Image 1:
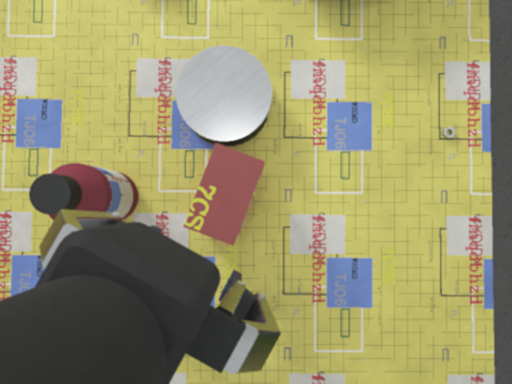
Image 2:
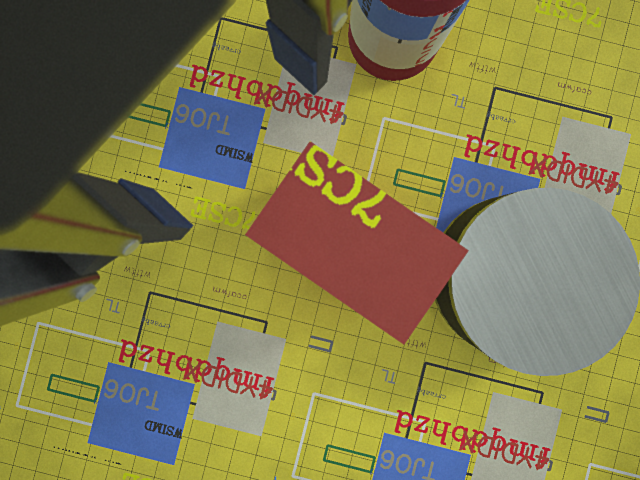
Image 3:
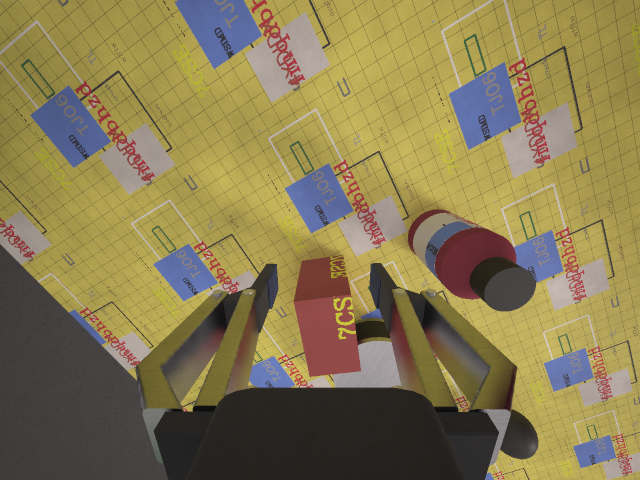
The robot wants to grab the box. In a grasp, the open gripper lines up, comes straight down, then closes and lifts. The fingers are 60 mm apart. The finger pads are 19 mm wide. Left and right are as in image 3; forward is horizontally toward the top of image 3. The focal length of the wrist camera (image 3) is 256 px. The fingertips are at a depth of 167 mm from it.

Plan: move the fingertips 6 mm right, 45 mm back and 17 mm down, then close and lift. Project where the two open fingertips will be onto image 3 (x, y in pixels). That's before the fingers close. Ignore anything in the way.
[292, 319] and [370, 319]

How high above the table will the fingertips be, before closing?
63 mm

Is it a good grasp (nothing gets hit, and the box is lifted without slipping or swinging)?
Yes
